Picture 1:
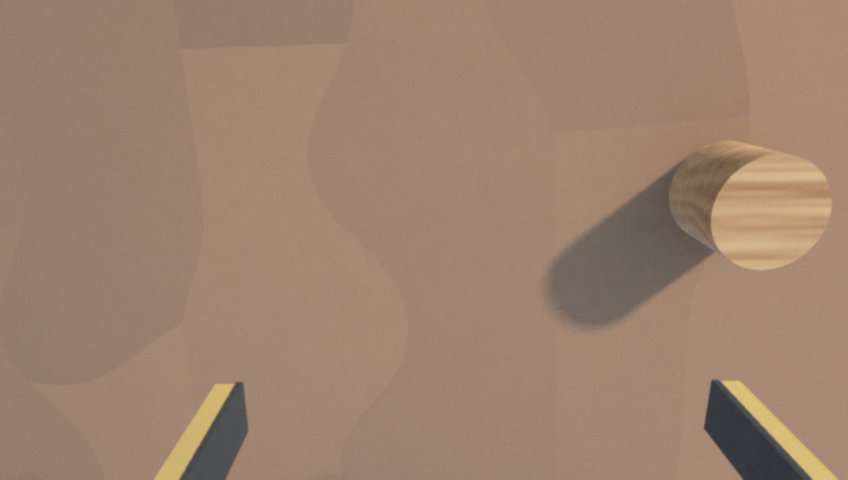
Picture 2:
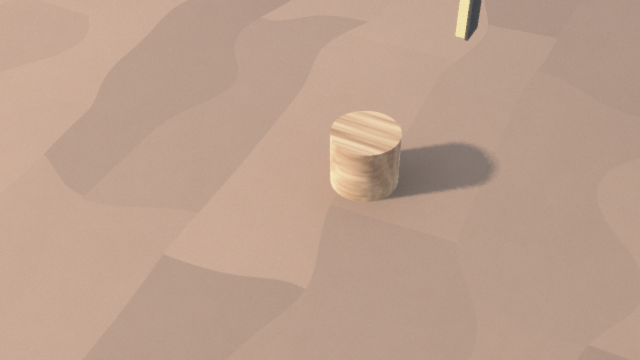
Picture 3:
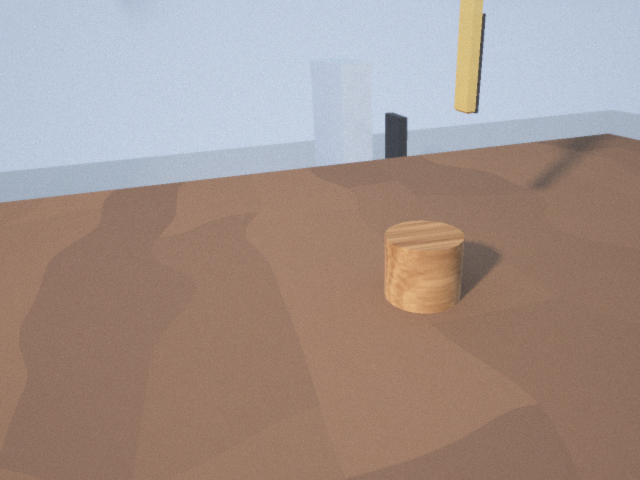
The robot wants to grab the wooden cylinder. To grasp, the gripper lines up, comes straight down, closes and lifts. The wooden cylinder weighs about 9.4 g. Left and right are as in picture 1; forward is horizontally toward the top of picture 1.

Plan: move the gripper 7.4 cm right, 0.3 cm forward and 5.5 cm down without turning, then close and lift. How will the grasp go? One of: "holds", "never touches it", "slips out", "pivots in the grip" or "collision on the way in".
never touches it
